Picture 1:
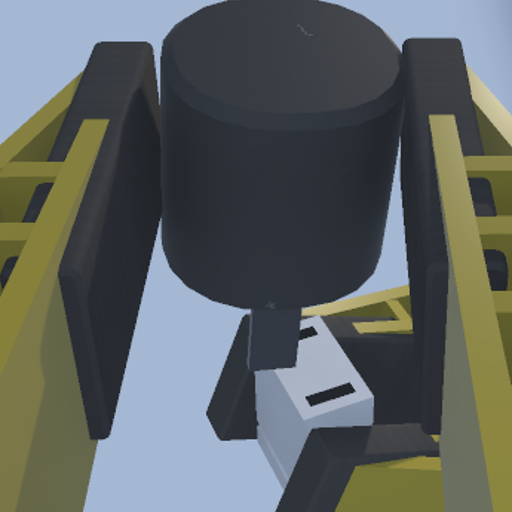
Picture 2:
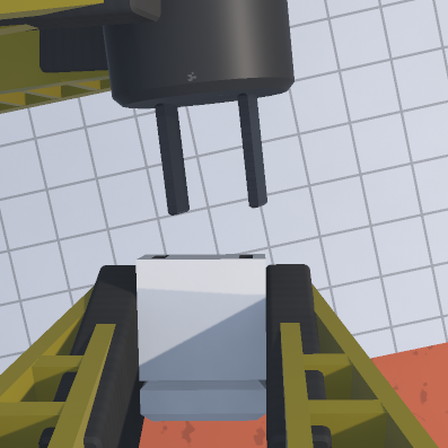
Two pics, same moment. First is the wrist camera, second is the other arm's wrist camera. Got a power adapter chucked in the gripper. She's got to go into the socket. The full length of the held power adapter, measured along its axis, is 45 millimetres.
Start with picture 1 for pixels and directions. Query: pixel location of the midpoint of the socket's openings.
x=311, y=364
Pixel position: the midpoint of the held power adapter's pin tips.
x=264, y=332
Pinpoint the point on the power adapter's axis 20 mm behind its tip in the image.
x=272, y=222
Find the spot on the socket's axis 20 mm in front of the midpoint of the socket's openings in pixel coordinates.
x=311, y=253
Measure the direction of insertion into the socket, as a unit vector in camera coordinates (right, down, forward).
[-0.02, 0.82, 0.57]
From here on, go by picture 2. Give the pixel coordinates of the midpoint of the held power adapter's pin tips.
x=218, y=210
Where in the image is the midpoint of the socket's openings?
x=203, y=256
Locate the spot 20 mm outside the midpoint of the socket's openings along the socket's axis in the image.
x=200, y=117
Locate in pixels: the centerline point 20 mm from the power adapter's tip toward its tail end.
x=203, y=74
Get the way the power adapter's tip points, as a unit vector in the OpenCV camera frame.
[0.10, 0.97, 0.22]
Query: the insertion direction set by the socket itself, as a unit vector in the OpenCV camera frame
[0.00, 0.99, 0.17]
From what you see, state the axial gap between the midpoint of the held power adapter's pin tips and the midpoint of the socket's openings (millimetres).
7 mm
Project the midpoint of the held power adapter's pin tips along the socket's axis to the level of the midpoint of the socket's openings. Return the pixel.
x=219, y=253
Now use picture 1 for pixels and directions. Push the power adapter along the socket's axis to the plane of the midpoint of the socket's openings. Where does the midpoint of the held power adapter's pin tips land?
x=265, y=367
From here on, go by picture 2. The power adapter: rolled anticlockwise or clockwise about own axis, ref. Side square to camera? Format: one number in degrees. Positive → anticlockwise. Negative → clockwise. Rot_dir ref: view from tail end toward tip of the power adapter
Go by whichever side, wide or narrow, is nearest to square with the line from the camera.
-16
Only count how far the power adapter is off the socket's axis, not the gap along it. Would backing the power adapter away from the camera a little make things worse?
Yes
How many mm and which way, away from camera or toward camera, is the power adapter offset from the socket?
6 mm away from the camera.
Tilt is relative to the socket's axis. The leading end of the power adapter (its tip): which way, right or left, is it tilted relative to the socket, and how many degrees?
Right, 6°
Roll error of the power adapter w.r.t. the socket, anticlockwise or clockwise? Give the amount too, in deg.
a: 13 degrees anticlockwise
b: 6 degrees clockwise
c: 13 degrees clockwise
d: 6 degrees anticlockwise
c
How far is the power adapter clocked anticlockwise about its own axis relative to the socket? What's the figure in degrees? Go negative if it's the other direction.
-13
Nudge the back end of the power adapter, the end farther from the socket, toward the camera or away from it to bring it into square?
Away from it
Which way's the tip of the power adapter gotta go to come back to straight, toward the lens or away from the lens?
Toward
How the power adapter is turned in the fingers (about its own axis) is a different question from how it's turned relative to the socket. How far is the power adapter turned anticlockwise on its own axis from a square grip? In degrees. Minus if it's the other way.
12
